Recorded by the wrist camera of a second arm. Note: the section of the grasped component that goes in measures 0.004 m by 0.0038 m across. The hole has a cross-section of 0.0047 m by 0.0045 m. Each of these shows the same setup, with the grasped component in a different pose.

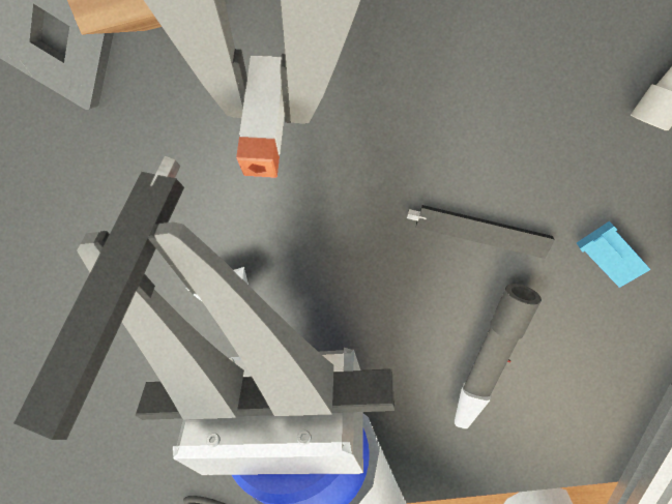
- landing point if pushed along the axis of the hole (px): (172,157)
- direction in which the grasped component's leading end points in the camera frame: [0.30, -0.91, 0.28]

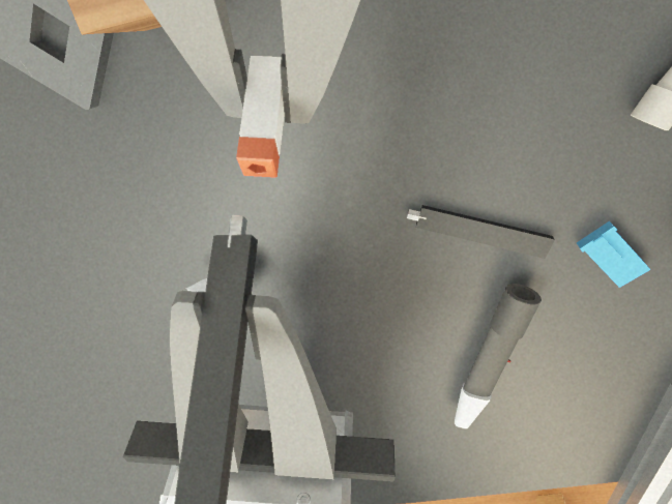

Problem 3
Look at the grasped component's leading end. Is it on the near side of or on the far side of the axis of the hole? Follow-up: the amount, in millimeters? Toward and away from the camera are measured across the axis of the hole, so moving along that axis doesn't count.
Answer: 2.3 mm to the far side

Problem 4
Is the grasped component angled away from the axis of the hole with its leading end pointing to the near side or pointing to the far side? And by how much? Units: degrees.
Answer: 0°
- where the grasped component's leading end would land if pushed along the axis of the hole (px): (244,171)
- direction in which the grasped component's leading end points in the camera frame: [0.07, -0.96, 0.25]

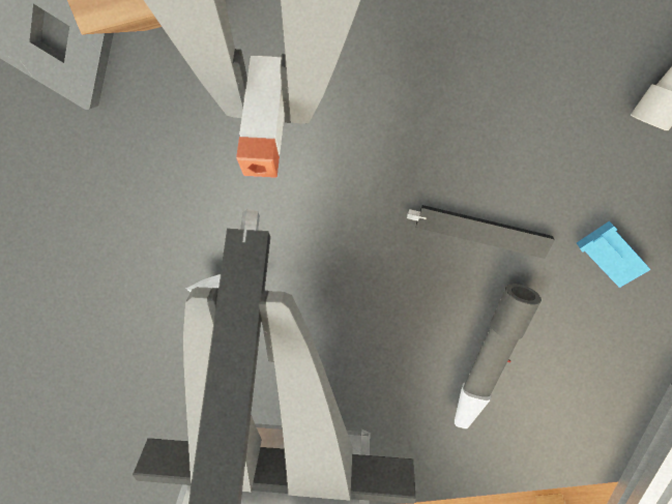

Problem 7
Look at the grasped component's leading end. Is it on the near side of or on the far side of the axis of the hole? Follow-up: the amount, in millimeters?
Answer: 0.2 mm to the far side

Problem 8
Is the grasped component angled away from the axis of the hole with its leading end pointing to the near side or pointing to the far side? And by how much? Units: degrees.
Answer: 0°
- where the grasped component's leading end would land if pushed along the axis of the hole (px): (257,169)
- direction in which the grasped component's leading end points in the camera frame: [0.07, -0.97, 0.25]

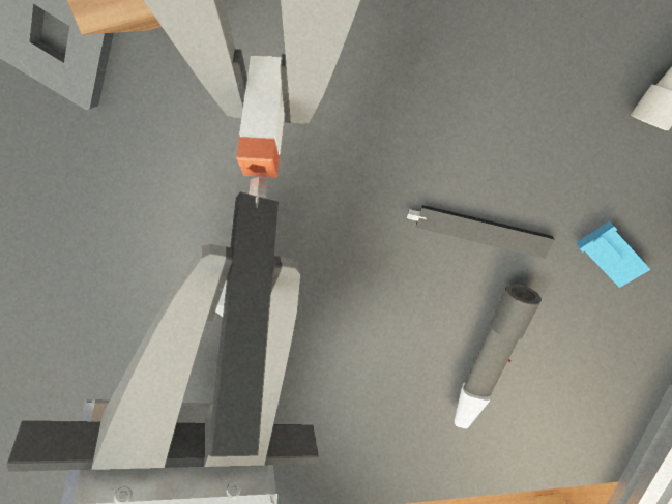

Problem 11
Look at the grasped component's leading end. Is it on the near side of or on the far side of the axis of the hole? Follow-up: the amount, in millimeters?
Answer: 2.1 mm to the far side

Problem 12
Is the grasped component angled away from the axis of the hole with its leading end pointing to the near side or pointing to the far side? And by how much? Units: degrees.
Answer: 2° to the far side
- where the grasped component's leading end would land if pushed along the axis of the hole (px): (259,173)
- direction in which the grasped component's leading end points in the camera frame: [0.04, -0.96, 0.28]

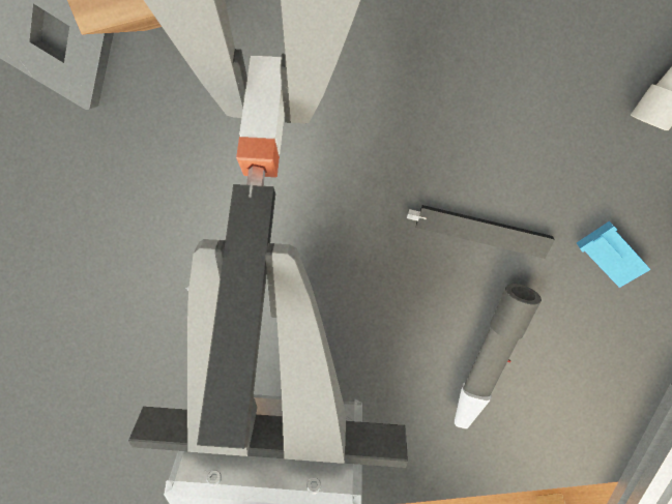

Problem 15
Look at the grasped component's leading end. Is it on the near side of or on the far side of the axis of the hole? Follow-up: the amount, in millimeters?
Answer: 0.0 mm

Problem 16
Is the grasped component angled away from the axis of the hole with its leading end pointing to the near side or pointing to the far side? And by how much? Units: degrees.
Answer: 0°
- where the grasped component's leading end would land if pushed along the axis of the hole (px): (257,169)
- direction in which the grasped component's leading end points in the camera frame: [0.07, -0.96, 0.25]

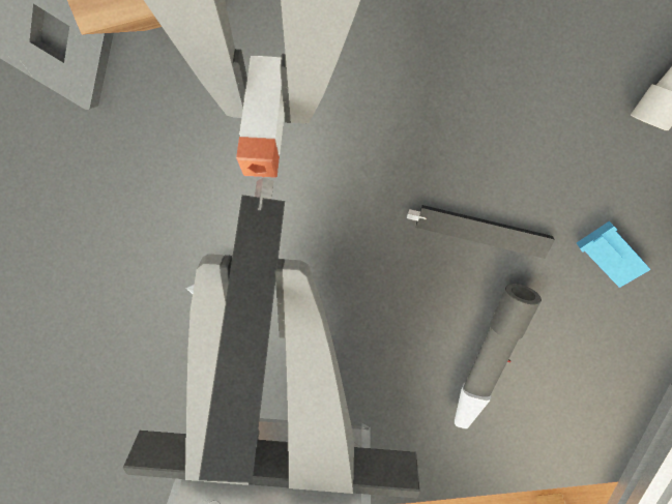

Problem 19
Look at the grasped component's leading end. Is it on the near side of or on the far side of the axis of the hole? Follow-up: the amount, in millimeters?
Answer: 4.5 mm to the near side

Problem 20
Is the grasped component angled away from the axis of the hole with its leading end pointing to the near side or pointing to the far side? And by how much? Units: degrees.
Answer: 2° to the far side
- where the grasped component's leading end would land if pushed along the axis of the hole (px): (268,161)
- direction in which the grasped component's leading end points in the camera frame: [0.07, -0.95, 0.29]

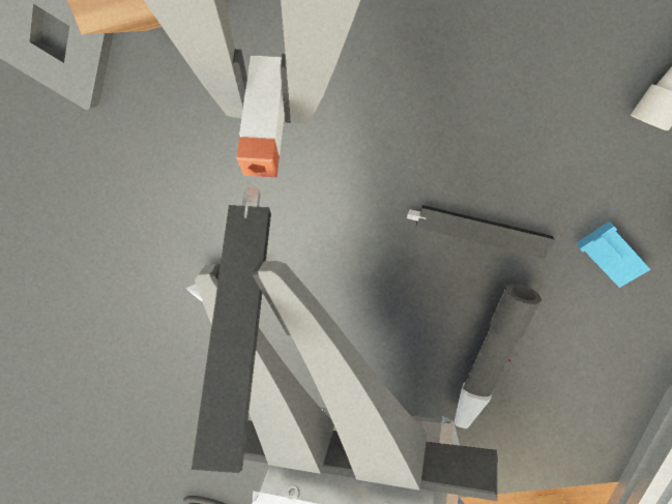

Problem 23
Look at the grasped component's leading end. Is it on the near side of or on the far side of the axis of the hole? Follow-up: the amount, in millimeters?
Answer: 1.4 mm to the far side

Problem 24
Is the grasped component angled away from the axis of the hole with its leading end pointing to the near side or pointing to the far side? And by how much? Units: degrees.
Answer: 0°
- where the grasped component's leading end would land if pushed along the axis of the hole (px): (255,171)
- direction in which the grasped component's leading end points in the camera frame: [0.07, -0.96, 0.25]

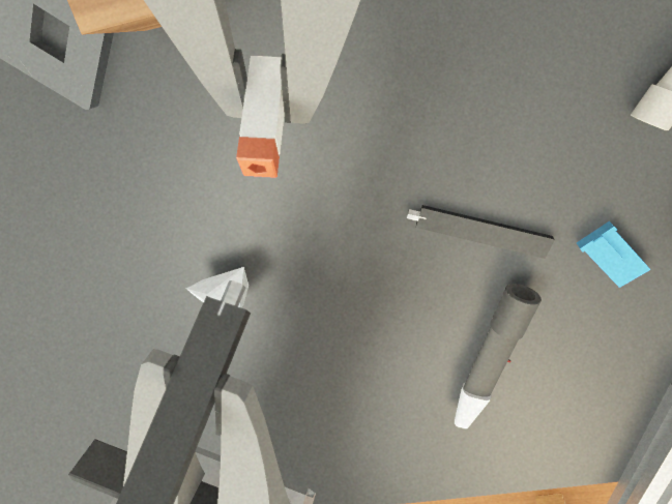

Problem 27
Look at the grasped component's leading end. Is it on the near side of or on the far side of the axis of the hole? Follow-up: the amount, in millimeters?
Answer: 1.1 mm to the near side

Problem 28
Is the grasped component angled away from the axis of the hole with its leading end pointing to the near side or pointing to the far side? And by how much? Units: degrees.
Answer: 4° to the near side
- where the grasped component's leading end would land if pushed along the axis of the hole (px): (252,165)
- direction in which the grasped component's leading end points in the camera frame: [0.33, -0.91, 0.23]
